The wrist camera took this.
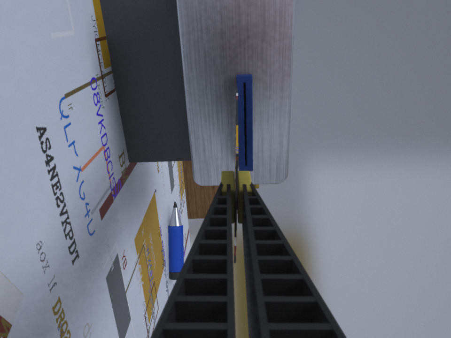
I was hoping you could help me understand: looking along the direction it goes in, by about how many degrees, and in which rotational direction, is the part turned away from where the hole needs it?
3° clockwise

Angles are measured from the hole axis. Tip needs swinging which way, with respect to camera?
Away from the camera.

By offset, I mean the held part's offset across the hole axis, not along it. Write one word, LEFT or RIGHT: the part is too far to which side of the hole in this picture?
LEFT

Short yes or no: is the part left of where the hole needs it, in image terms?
Yes
